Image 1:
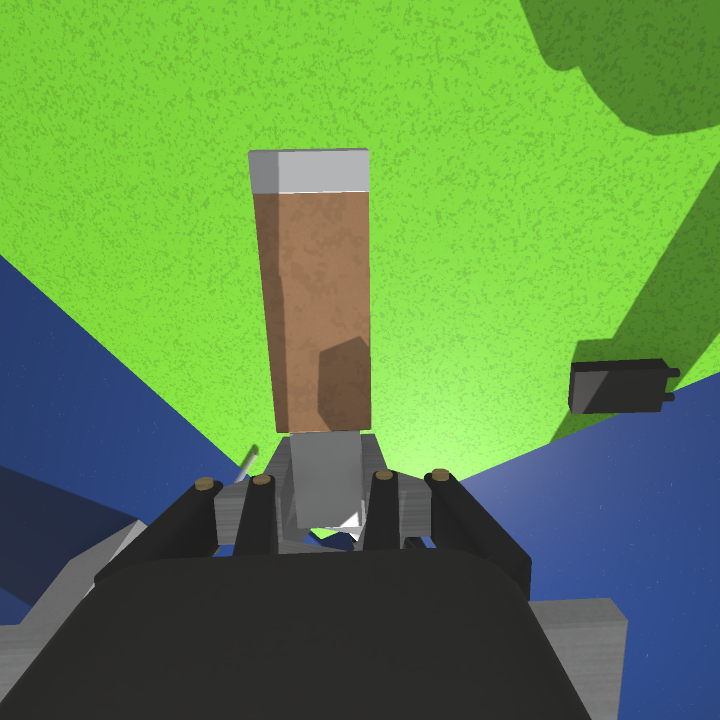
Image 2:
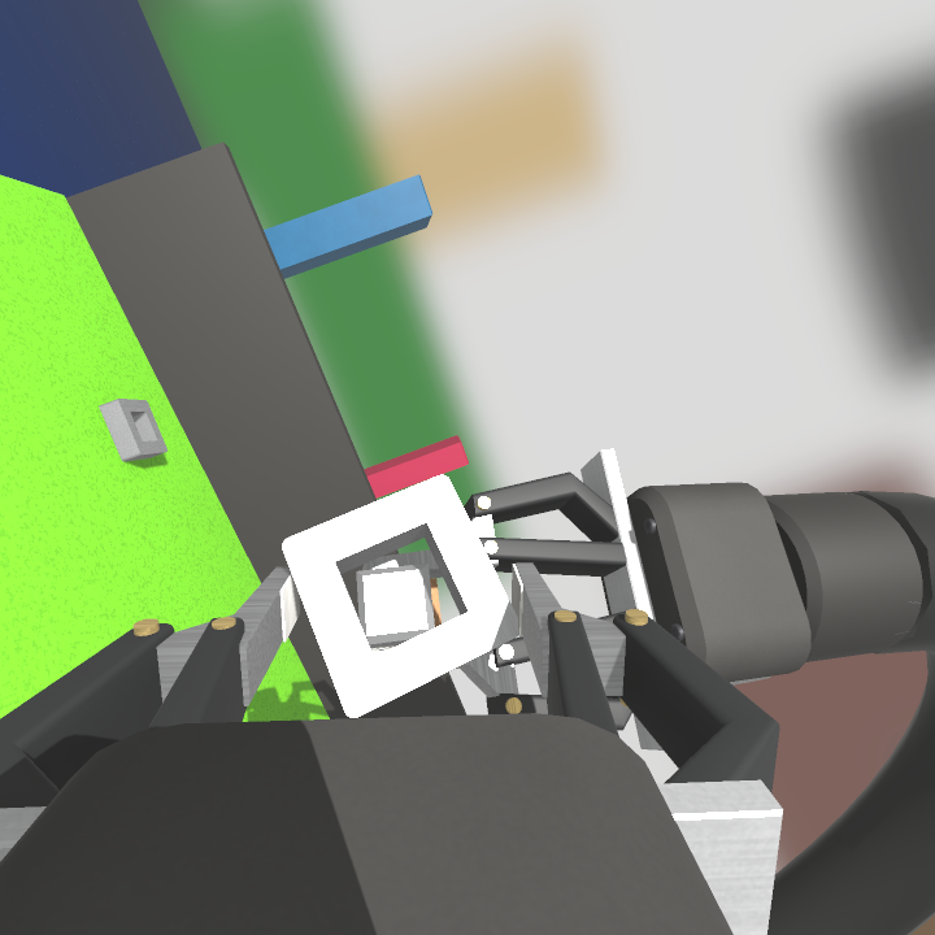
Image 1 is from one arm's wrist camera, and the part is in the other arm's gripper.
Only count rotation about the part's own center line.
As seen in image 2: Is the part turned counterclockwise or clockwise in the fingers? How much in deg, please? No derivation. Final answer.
24.3° counterclockwise
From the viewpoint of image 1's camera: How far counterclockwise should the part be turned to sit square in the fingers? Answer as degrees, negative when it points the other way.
+24.3
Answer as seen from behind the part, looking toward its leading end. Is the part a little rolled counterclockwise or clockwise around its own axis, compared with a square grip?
Counterclockwise
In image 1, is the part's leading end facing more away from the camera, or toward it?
Toward
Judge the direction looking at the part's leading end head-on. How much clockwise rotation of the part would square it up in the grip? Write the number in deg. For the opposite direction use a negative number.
-24.3
